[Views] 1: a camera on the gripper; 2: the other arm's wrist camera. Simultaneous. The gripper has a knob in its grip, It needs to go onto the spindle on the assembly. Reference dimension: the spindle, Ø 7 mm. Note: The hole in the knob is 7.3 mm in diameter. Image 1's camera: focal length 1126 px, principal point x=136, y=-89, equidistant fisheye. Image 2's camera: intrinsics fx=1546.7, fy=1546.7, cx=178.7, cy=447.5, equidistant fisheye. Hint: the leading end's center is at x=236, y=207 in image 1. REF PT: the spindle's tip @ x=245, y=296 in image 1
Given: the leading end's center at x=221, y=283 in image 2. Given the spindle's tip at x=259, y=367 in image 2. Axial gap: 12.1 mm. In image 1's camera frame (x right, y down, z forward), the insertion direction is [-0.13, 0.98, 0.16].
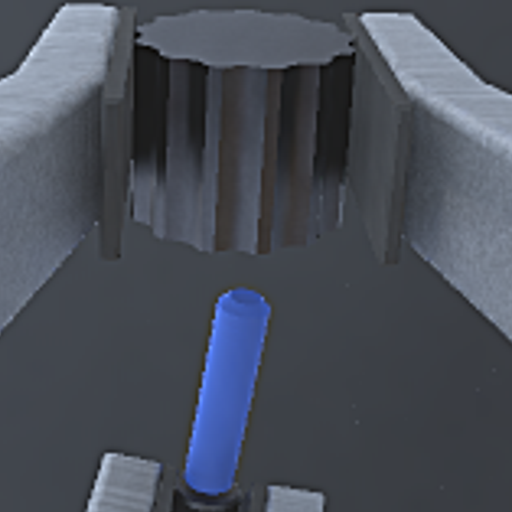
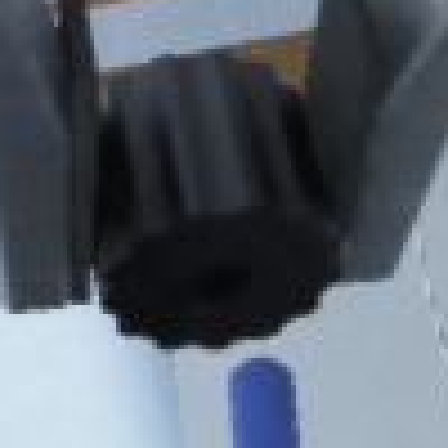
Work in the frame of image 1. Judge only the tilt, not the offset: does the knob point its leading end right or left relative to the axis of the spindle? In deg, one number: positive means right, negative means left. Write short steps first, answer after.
Leading end at x=236, y=207
20 mm back along its center line: x=244, y=60
If it were straight, that would be at x=261, y=61
The difference has a component of 17.2 px left
At about 8.04 px/mm, that's 17.2 / 8.04 = 2.1 mm
Its tail end leans asin(2.1 / 20) = 6° that way, so its leading end points right
Answer: +6
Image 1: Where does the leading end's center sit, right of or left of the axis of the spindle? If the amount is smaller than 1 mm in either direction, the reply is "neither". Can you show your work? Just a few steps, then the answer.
Leading end at x=236, y=207, spindle at x=245, y=296
Gap along the axis ≈ 12.1 mm
Pushed straight on, it lands at x=221, y=288
Its miss has a component of 25.1 px left
Scale that way ≈ 7.55 px/mm
Offset = 25.1 / 7.55 = 3.3 mm
Answer: left
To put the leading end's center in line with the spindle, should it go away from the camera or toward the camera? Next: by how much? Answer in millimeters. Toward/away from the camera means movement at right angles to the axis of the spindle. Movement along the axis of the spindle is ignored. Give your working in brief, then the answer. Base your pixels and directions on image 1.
Image 1: leading end at x=236, y=207, spindle at x=245, y=296
Image 2: leading end at x=221, y=283, spindle at x=259, y=367
Let g be the gap along the axis, d the offset away from image 1's camera, and s the offset to the right in image 1
s ≈ -3.3 mm
In image 1 it looks 11.2 mm out along the axis: 0.89 g + 0.46 d + 0.01 s = 11.2
In image 2 it looks 9.7 mm out along the axis: 0.85 g - 0.53 d - 0.02 s = 9.7
Solving: g = 12.0 mm, d = 1.1 mm
Answer: toward, 1.1 mm
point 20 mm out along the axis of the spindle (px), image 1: x=271, y=158
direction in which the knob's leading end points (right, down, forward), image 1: [-0.03, 0.99, 0.15]
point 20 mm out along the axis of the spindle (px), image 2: x=246, y=219
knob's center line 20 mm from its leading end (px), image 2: x=192, y=148
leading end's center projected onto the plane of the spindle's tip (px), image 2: x=228, y=375
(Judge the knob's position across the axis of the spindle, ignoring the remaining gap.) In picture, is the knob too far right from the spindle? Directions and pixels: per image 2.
No
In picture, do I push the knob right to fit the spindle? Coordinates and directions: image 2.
Yes
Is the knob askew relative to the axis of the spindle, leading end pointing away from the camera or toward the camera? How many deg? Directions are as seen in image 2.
away, 1°
